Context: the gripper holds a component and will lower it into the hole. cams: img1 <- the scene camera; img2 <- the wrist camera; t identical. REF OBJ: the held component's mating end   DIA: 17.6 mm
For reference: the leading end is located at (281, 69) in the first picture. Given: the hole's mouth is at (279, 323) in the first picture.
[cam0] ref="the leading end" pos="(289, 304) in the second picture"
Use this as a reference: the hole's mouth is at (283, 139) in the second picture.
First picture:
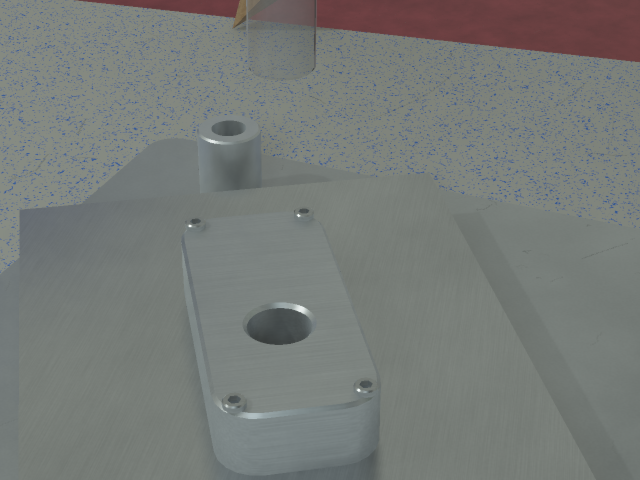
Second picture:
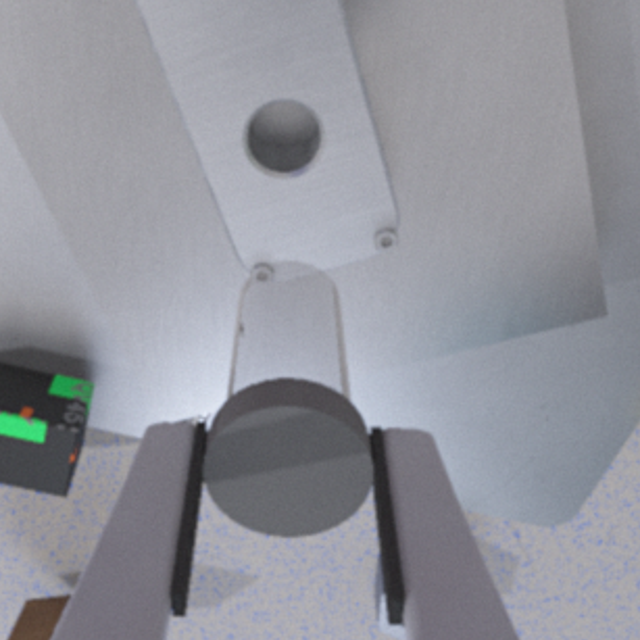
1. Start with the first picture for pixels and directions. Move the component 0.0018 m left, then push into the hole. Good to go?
Not yet. Tilt the component's tail end 2.6 degrees to the near side, pivoting on its leading end. Then make that move, and slide it straight in.

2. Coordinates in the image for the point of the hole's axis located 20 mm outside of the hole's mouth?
(278, 264)

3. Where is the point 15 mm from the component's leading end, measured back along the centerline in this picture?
(281, 13)

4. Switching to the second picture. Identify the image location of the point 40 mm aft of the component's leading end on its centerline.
(287, 456)

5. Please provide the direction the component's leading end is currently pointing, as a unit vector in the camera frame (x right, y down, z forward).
[0.05, -0.49, 0.87]

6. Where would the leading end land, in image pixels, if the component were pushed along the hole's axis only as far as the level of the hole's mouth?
(290, 139)

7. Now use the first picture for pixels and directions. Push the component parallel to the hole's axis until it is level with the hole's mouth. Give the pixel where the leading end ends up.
(285, 323)
